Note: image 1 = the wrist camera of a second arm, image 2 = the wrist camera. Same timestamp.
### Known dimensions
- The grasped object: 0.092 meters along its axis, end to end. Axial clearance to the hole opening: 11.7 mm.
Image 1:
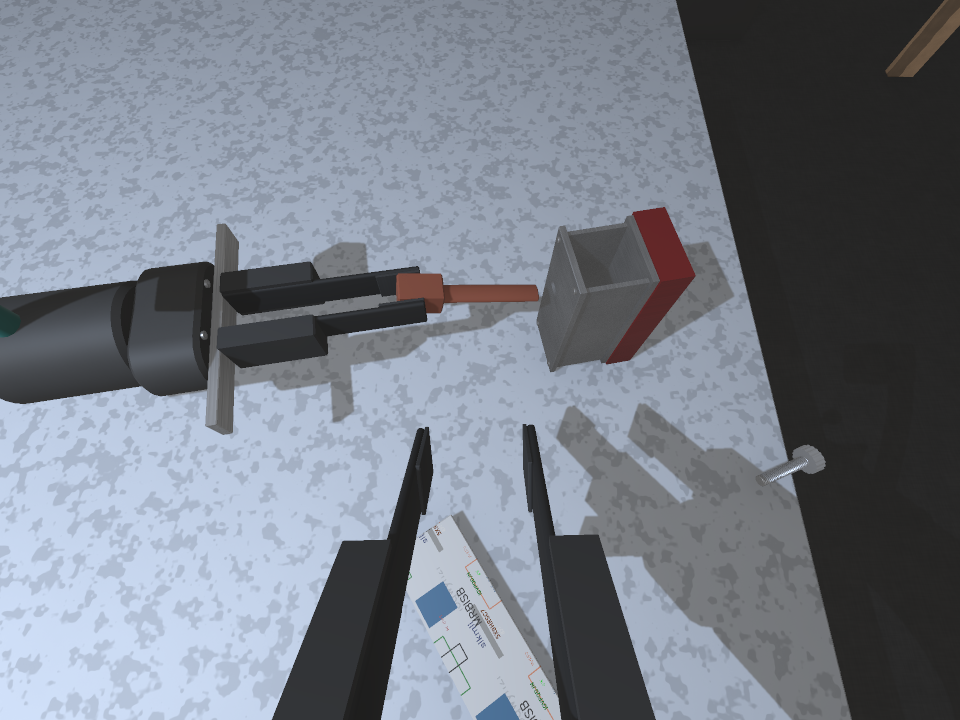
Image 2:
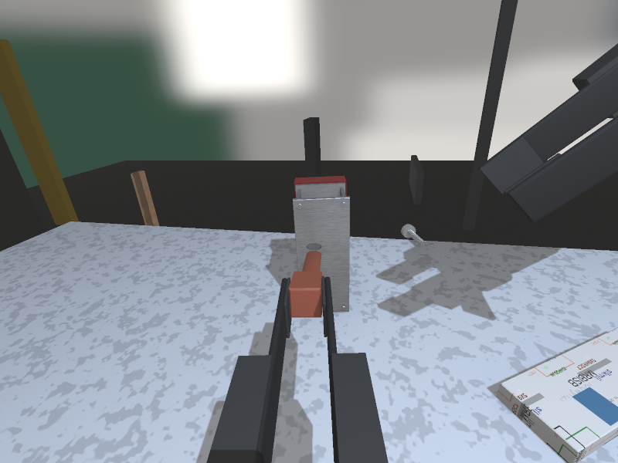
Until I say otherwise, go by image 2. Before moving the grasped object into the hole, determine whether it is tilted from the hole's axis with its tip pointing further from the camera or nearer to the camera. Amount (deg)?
11 degrees further
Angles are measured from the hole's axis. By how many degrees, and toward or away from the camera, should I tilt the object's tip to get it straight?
11 degrees, toward the camera.
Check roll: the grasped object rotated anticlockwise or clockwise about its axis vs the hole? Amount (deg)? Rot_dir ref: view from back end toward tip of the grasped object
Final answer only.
0 degrees
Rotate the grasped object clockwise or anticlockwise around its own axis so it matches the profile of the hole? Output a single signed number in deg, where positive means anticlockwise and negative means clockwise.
0
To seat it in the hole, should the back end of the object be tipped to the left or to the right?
right
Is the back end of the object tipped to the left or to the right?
left
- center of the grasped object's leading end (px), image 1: (536, 292)
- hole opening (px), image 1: (554, 289)
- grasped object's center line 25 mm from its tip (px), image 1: (500, 293)
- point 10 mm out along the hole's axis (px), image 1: (539, 291)
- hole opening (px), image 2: (314, 246)
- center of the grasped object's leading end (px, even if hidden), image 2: (314, 254)
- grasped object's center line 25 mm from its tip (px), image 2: (312, 263)
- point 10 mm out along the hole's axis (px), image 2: (314, 252)
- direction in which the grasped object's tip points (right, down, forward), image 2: [0.07, -0.23, 0.97]
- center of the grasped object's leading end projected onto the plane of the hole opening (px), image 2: (314, 247)
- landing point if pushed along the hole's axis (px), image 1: (553, 290)
